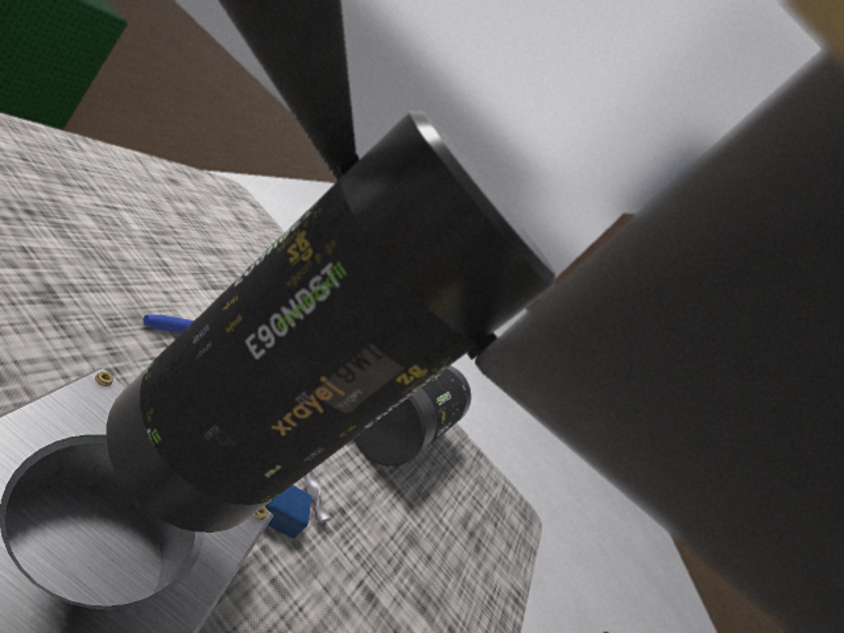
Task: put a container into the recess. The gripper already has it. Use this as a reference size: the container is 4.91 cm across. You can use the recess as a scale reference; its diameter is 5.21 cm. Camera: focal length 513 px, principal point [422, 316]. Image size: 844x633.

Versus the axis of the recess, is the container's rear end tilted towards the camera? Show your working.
If it were straight, the container would be seen about 48° from end-on
It's seen about 46° from end-on
Its rear end leans 48 - 46 = 2° towards the camera, so its leading end points away from the camera
Answer: yes

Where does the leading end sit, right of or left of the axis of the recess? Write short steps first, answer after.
Leading end at [191, 451], recess at [115, 511]
Gap along the axis ≈ 31.9 mm
Pushed straight in, it lands at [132, 517]
Its miss has a component of 16.7 px right
Scale that way ≈ 3.47 px/mm
Offset = 16.7 / 3.47 = 4.8 mm
Answer: right

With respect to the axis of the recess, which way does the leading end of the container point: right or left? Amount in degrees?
6° left

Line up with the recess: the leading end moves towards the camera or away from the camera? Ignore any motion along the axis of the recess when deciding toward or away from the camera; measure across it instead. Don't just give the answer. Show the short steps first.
Leading end at [191, 451], recess at [115, 511]
Gap along the axis ≈ 31.9 mm
Pushed straight in, it lands at [132, 517]
Its miss has a component of 5.4 px away from the camera
Scale that way ≈ 3.1 px/mm
Offset = 5.4 / 3.1 = 1.7 mm
Answer: towards
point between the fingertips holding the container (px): [415, 269]
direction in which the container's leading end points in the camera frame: [-0.74, 0.60, 0.29]
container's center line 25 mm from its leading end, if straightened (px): [243, 393]
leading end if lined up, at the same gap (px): [174, 444]
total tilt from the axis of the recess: 7°
